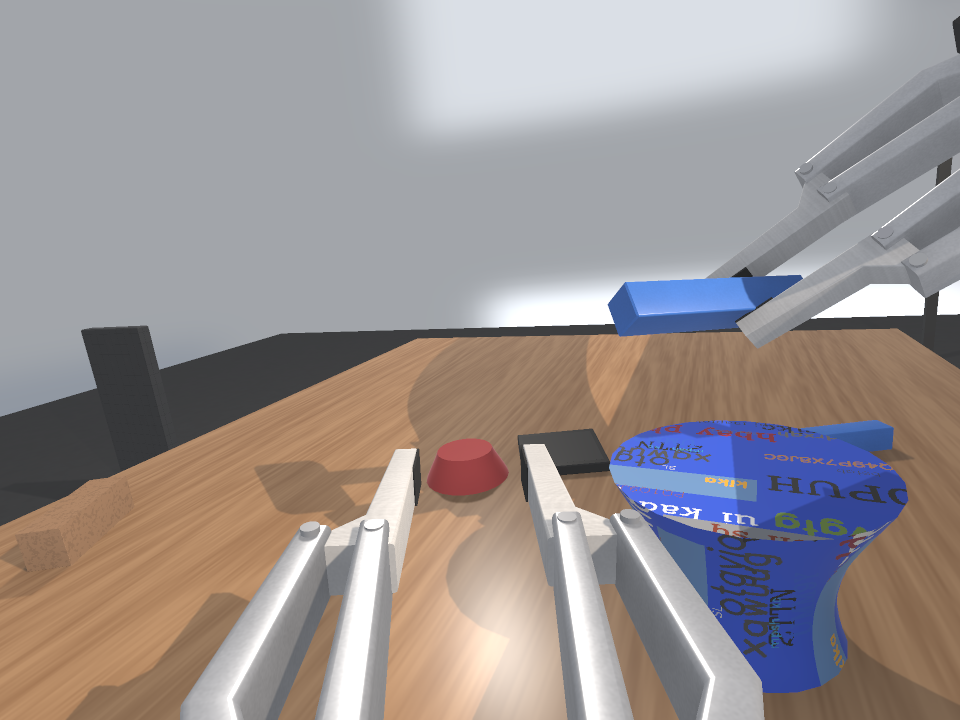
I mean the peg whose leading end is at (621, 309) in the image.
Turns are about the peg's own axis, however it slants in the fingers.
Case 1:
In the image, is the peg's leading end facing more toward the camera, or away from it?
toward
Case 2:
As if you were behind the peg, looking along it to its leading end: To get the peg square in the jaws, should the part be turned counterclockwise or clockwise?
clockwise
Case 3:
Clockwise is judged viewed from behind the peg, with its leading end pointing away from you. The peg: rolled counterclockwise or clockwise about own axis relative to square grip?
counterclockwise
